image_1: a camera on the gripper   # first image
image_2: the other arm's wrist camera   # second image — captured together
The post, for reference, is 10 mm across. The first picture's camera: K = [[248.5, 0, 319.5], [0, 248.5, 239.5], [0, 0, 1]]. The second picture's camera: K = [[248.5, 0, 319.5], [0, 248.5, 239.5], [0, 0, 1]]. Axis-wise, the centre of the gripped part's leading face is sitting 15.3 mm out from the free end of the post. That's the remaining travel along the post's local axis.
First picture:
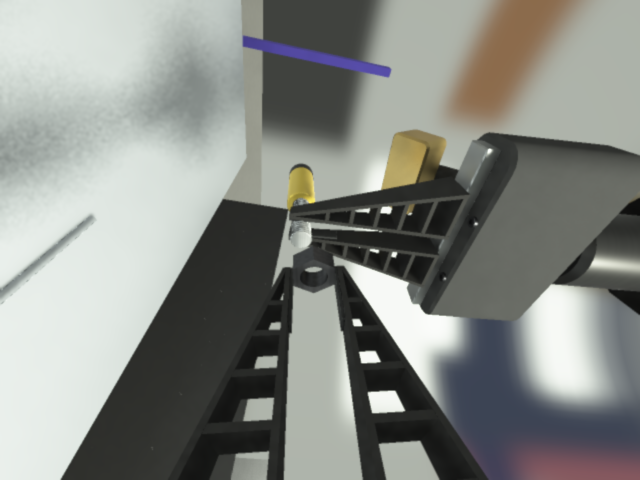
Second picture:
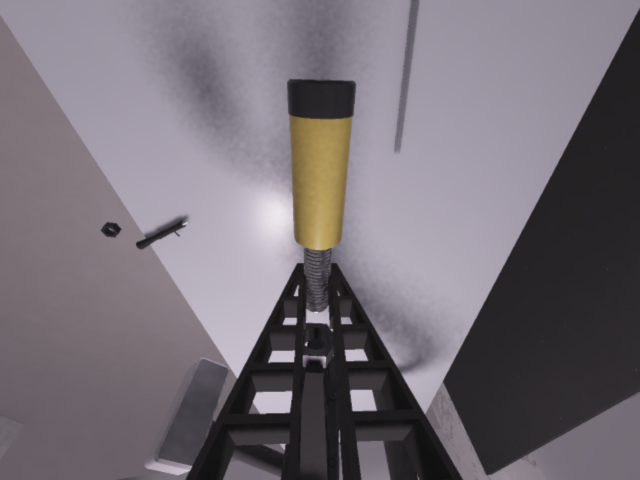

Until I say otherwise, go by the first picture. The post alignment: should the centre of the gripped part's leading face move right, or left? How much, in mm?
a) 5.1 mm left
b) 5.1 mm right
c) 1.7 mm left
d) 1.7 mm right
a
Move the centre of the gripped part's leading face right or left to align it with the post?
Left
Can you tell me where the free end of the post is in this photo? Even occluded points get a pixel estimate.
(300, 240)
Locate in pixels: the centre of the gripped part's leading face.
(313, 262)
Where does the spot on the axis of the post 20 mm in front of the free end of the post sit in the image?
(300, 270)
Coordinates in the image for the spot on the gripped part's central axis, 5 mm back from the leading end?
(313, 271)
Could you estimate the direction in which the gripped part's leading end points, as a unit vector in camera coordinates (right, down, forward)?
[-0.06, -0.60, 0.80]
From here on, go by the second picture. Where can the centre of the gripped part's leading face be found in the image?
(315, 338)
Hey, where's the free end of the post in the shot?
(316, 304)
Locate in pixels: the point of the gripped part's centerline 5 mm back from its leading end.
(315, 345)
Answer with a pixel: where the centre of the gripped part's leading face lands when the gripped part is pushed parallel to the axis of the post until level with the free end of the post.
(316, 314)
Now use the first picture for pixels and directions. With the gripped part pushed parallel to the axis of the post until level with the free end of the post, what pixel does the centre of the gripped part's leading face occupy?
(311, 240)
